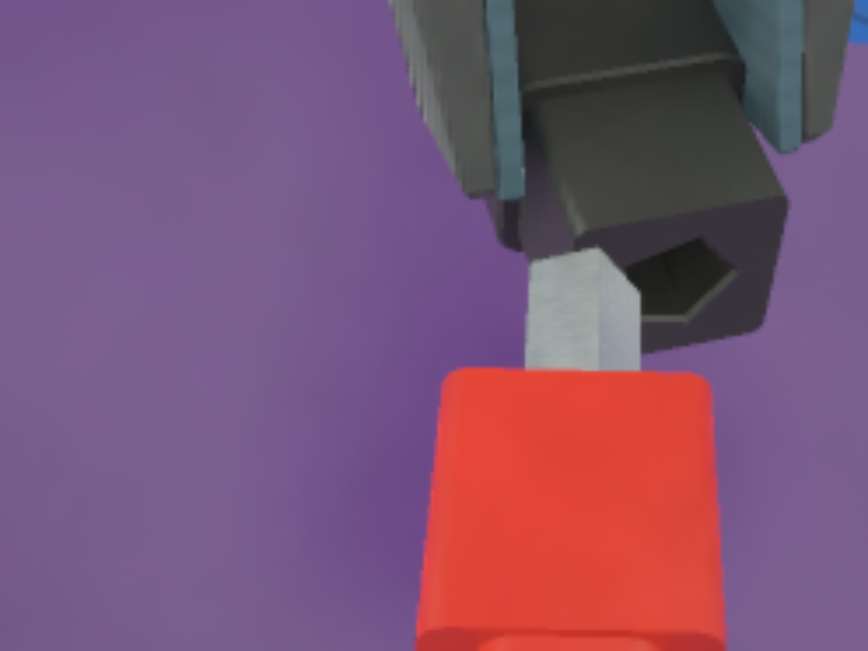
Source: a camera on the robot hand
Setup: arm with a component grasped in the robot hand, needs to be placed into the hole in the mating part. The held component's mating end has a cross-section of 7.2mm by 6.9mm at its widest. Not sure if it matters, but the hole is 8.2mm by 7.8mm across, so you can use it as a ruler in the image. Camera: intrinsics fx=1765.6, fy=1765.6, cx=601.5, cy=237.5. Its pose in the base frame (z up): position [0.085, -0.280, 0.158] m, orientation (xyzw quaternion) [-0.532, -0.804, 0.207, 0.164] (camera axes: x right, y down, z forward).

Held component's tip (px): (579, 288)
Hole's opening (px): (674, 284)
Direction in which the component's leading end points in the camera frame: [0.01, -0.64, 0.77]
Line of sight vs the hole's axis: 54°
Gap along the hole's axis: 3 mm
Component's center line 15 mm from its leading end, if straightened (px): (653, 482)
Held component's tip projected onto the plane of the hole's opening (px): (564, 248)

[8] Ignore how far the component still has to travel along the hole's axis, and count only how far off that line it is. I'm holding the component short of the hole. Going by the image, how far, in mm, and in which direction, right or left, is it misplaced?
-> 6 mm, left

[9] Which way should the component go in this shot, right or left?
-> It should go right.

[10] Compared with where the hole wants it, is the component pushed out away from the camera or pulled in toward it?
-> Pulled in

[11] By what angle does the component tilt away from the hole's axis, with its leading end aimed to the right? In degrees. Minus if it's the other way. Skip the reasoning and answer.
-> +14

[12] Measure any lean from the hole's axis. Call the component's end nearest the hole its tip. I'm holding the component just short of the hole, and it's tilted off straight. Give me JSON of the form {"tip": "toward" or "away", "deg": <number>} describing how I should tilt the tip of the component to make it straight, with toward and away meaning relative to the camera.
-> {"tip": "toward", "deg": 14}

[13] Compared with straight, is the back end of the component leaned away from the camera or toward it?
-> Toward the camera

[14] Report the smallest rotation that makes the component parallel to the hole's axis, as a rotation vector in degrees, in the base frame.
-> [-9, 6, 17]

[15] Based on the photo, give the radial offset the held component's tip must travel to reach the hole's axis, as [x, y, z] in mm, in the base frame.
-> [-3.8, 6.6, -6.3]
